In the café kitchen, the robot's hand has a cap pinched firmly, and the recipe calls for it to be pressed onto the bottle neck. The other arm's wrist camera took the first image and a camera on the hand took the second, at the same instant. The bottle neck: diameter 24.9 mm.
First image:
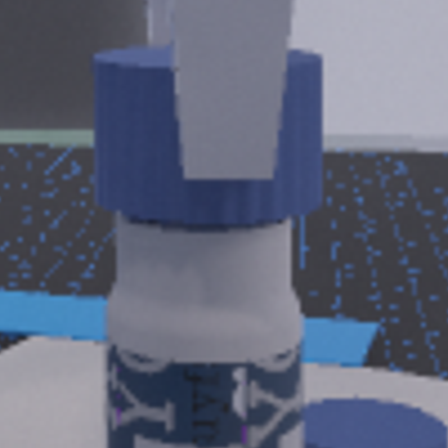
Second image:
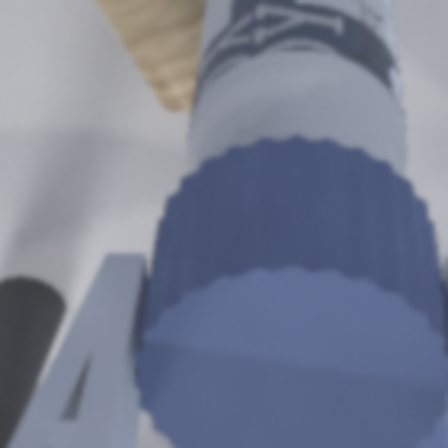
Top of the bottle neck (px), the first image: (202, 209)
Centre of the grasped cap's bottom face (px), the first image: (207, 199)
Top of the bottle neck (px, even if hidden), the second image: (296, 234)
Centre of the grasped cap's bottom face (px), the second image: (295, 247)
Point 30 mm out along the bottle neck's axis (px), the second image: (293, 445)
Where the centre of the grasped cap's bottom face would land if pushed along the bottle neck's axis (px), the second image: (295, 239)
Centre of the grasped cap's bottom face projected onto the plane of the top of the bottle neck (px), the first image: (207, 209)
